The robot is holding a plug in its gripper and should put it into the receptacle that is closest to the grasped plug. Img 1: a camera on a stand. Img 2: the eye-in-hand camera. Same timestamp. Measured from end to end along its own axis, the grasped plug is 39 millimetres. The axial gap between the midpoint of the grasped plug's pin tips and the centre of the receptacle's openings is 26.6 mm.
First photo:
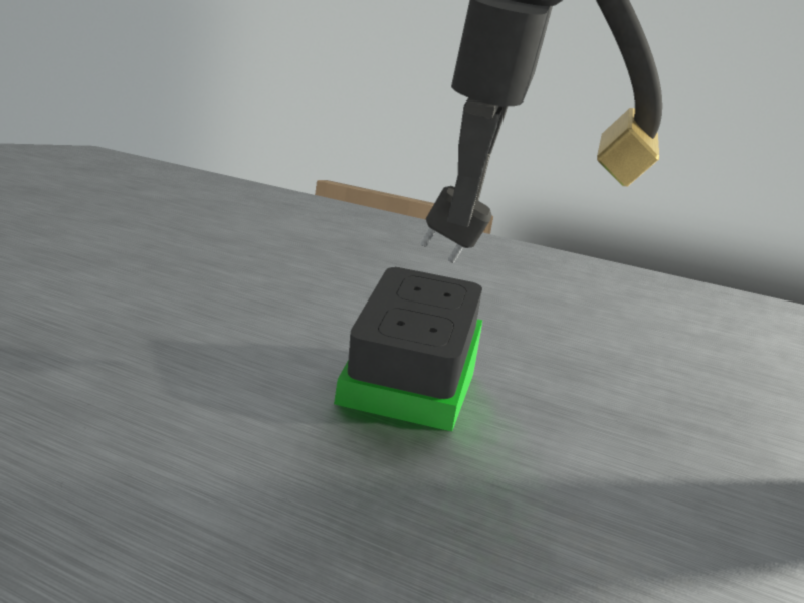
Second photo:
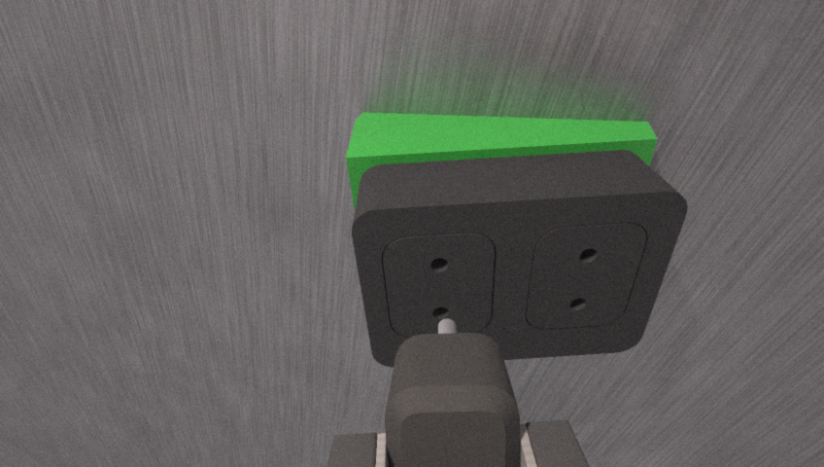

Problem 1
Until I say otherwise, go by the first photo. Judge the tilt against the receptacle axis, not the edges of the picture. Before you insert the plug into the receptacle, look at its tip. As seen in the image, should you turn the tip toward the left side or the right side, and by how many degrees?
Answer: The right side, 21.3 degrees
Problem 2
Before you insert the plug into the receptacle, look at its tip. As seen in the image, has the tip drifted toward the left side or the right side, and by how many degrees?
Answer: The left side, 21.3 degrees
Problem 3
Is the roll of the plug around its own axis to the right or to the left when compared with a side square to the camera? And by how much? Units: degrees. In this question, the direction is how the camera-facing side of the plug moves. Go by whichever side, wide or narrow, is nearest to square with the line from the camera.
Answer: right, 1.9°
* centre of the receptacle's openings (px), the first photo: (431, 292)
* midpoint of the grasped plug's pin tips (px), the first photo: (437, 253)
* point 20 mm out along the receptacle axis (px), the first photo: (435, 263)
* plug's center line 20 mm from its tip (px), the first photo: (453, 226)
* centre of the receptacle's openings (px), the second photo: (440, 290)
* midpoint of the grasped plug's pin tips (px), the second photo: (448, 361)
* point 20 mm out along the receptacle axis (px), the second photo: (446, 341)
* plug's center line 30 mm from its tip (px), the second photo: (452, 447)
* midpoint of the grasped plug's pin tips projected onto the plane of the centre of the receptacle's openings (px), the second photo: (440, 290)
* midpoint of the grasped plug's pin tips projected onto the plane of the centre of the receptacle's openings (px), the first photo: (432, 292)
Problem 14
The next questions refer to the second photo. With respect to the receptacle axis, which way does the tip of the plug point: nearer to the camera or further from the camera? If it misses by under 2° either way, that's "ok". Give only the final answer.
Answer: further
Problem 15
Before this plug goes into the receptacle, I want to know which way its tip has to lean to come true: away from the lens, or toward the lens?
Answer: Toward the lens
